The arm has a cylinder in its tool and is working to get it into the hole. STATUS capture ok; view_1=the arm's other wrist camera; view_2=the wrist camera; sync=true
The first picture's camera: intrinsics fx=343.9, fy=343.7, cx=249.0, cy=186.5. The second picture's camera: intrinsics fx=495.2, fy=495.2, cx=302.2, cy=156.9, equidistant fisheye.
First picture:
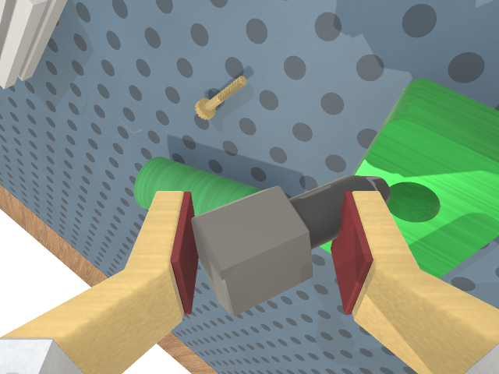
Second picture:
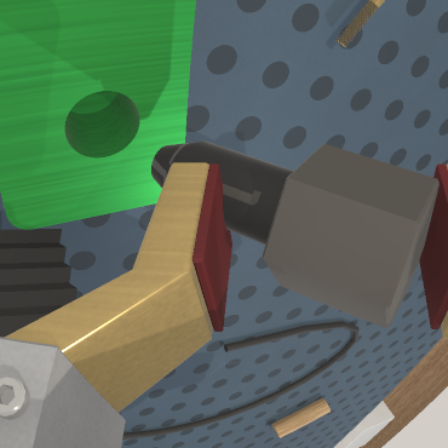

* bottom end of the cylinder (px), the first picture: [380, 189]
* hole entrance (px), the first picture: [410, 202]
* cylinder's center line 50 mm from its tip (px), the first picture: [221, 258]
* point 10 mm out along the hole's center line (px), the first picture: [403, 224]
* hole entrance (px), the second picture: [102, 125]
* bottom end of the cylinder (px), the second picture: [163, 163]
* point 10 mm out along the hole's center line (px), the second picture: [113, 153]
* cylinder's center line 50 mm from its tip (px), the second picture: [395, 249]
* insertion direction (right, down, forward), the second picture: [-0.50, -0.57, 0.65]
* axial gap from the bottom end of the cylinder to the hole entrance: 8 mm
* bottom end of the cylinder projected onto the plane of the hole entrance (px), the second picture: [152, 141]
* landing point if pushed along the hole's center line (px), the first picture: [387, 172]

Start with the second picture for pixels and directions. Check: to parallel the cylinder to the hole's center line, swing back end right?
no

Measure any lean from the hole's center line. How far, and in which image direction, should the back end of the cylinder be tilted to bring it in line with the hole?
32.5° to the left

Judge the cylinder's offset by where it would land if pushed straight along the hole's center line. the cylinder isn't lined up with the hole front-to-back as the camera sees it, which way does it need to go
forward, toward the camera
